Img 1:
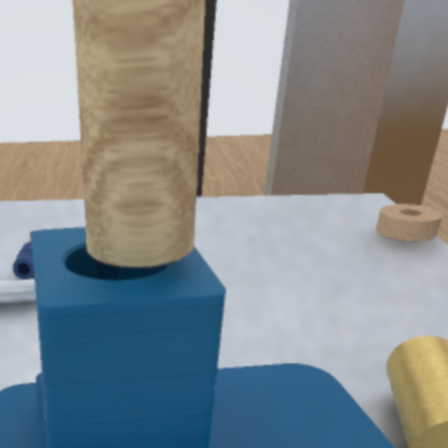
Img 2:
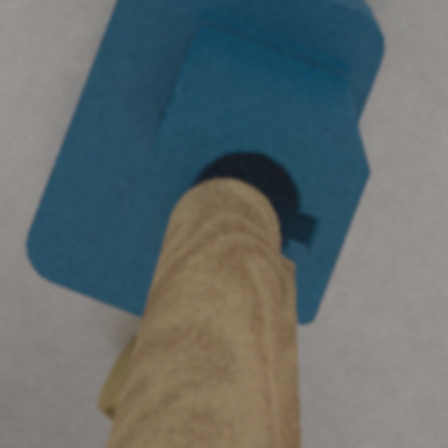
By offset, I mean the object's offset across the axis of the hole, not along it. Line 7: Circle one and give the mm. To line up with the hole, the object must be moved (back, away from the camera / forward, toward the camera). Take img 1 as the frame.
Back, away from the camera, 1.8 mm
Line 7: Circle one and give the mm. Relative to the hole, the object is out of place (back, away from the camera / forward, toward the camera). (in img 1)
Forward, toward the camera, 1.8 mm
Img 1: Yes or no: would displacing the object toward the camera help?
No
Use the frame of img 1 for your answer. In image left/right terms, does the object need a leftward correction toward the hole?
Yes
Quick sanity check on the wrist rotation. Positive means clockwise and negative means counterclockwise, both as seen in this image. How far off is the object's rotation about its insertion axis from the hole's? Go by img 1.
10°
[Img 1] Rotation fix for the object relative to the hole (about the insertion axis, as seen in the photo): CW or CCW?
CCW
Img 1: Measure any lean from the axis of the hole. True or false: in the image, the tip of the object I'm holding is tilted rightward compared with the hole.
True
